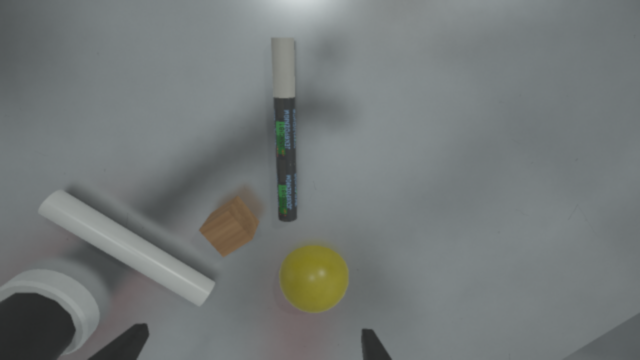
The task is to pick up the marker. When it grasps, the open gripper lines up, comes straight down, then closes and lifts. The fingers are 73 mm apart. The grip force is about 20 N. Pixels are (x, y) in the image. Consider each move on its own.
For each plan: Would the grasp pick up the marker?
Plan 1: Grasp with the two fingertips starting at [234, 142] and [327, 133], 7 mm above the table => Yes.
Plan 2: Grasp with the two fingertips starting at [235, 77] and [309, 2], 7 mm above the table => No.
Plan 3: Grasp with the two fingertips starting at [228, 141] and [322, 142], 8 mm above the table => Yes.
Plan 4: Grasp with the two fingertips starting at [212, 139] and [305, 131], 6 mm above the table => Yes.
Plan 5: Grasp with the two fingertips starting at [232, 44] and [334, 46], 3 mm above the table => Yes.
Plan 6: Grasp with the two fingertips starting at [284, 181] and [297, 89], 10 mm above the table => No.
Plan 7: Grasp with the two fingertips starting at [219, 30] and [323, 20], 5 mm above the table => No.
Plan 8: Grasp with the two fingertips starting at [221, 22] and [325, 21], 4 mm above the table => No.
